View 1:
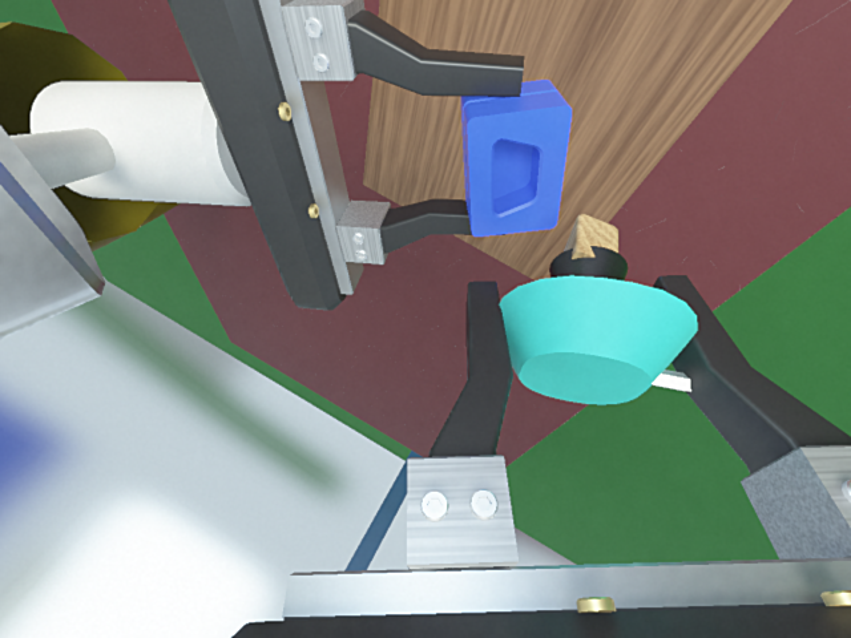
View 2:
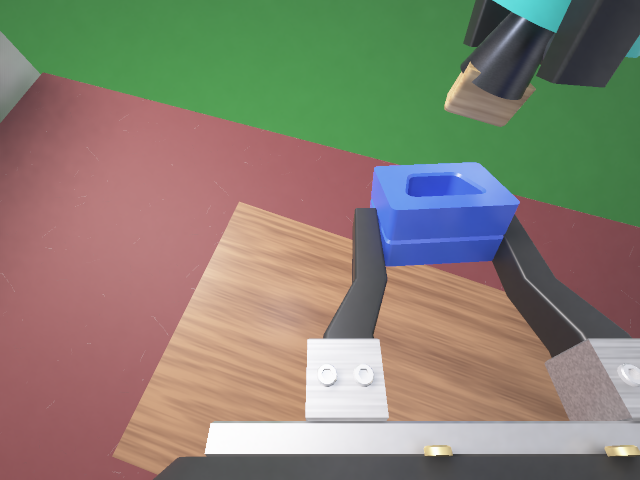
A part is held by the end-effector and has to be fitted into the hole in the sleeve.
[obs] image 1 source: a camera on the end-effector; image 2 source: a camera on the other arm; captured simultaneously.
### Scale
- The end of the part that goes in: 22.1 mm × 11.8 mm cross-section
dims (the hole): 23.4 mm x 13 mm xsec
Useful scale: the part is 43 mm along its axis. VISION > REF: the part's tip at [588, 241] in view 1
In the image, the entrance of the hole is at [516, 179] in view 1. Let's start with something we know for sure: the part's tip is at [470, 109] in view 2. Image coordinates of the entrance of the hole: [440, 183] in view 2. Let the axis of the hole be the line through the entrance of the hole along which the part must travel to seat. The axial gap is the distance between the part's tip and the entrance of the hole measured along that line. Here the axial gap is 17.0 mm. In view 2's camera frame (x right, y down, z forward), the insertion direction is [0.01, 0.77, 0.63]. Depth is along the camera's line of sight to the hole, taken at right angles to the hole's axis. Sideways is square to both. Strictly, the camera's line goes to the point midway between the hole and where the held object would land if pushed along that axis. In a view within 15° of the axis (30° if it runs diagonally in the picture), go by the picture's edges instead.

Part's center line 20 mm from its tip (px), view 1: [585, 300]
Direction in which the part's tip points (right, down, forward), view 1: [0.23, -0.86, 0.46]
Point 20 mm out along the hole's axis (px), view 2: [457, 119]
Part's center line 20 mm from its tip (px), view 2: [516, 46]
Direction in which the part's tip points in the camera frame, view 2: [-0.25, 0.55, 0.80]
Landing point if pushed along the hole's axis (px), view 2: [456, 157]
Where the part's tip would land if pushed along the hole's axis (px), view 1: [572, 210]

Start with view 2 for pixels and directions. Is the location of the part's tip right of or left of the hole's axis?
Right

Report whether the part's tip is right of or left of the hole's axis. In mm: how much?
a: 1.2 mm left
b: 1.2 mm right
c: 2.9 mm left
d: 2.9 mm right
d

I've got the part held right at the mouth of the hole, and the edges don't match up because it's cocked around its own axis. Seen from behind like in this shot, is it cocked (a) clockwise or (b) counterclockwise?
a

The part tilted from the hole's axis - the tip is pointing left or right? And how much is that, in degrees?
20° left

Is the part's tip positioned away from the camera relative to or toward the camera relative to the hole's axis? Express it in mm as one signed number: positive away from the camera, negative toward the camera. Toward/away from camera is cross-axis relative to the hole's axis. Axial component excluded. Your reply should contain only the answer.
22.0

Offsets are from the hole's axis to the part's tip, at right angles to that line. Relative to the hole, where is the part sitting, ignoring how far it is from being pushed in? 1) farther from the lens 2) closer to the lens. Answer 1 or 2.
1

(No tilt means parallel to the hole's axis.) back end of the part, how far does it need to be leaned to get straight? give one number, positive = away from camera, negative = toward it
+8°

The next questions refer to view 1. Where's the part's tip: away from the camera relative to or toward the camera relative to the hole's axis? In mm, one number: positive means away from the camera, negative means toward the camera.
19.4

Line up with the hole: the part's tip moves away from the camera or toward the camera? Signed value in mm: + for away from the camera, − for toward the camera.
-19.4
